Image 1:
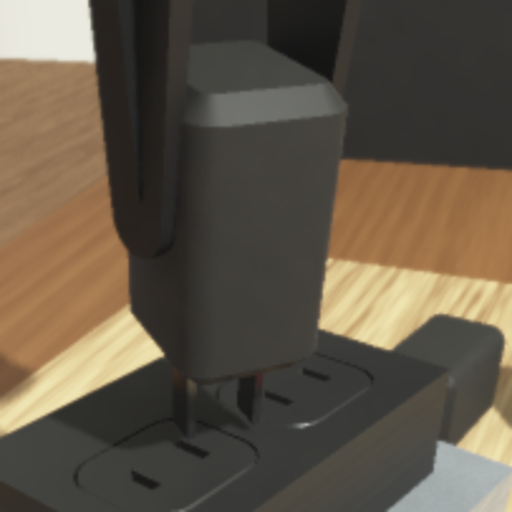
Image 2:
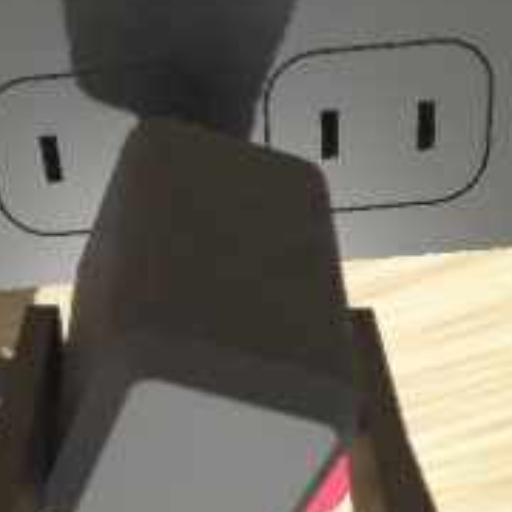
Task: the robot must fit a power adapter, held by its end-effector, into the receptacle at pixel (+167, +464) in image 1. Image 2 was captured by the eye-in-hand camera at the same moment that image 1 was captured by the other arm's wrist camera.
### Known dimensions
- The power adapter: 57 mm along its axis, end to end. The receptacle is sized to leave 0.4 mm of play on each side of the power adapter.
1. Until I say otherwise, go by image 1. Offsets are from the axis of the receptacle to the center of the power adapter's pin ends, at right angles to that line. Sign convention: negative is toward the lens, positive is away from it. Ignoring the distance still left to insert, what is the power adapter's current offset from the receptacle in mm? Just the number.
10

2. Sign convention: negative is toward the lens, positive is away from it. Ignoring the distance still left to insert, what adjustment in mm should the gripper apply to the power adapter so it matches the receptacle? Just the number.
-10

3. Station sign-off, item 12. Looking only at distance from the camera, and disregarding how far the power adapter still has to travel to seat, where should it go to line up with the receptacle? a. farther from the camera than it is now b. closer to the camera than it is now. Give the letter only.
b

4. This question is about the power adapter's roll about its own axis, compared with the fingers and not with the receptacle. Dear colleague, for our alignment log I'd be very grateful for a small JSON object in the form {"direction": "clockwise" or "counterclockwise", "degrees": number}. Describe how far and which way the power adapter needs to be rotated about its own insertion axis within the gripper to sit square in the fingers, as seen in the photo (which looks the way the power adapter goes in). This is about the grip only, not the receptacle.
{"direction": "counterclockwise", "degrees": 19.6}

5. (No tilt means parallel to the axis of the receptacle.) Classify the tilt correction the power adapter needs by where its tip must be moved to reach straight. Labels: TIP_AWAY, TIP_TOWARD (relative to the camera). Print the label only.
TIP_TOWARD

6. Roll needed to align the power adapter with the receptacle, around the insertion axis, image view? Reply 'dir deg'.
ccw 24.7

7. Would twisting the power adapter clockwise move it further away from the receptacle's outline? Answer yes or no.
Yes

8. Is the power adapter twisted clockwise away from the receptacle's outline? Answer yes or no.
Yes

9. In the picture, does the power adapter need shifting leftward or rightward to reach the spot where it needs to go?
It needs shifting leftward.

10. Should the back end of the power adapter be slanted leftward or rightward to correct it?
It should be slanted leftward.

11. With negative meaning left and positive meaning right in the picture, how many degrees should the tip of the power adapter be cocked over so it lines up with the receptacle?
2.7°

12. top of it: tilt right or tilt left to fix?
left
